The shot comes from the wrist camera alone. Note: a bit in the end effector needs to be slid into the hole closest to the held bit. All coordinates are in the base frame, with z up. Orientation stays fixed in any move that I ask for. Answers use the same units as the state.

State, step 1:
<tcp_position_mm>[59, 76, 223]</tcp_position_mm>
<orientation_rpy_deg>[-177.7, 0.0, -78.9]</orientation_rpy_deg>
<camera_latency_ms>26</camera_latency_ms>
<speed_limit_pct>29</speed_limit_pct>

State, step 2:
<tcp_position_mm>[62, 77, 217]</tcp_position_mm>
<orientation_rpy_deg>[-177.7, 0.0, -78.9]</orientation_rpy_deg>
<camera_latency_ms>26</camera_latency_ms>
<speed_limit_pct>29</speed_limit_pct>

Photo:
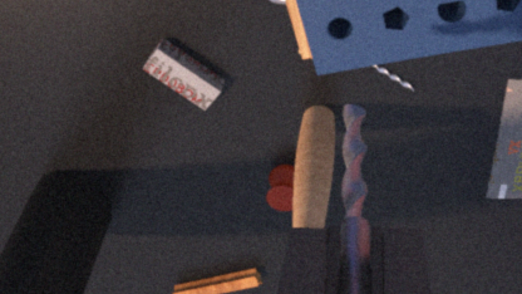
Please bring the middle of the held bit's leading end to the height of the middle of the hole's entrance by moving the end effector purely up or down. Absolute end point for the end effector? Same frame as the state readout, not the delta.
[62, 77, 181]
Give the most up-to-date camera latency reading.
26 ms
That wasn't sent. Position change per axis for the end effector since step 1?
[3, 1, -6]
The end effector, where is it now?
[62, 77, 217]
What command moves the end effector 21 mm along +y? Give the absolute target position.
[62, 98, 217]
